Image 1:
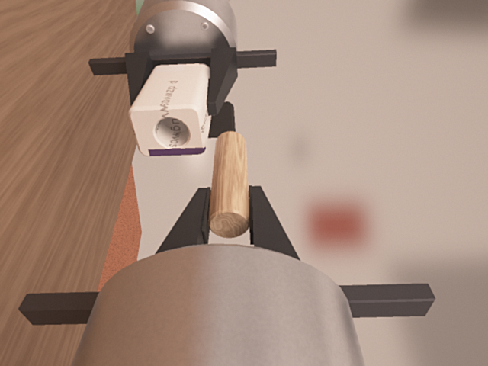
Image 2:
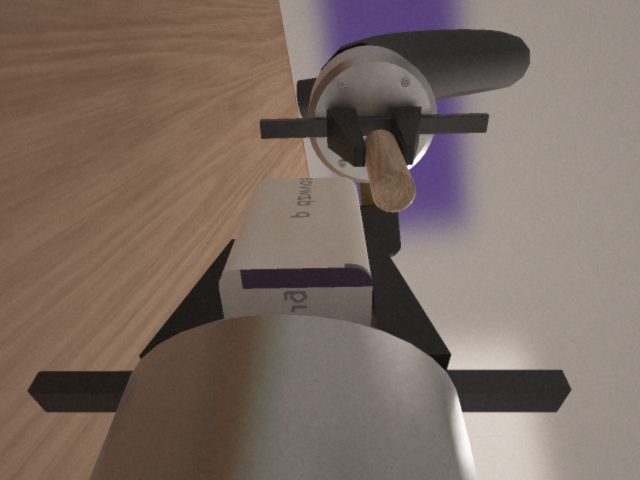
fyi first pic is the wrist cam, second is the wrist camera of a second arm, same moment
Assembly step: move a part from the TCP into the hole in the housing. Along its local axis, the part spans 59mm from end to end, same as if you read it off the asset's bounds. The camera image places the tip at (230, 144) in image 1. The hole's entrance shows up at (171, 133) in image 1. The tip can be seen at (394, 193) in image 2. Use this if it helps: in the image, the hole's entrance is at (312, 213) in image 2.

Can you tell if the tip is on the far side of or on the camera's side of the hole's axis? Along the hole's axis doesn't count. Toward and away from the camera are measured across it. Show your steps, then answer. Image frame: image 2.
Tip at (394, 193), hole at (312, 213)
Gap along the axis ≈ 1.3 mm
Pushed straight in, it lands at (394, 194)
Its miss has a component of 7.3 px towards the camera
Scale that way ≈ 2.47 px/mm
Offset = 7.3 / 2.47 = 3.0 mm
=> Camera's side
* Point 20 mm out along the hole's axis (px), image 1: (164, 155)
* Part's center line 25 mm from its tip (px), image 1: (230, 172)
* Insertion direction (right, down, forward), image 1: [0.00, -0.63, 0.78]
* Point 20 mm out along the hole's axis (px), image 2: (313, 192)
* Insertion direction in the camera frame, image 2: [-0.01, 0.49, -0.87]
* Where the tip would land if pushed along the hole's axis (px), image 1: (230, 142)
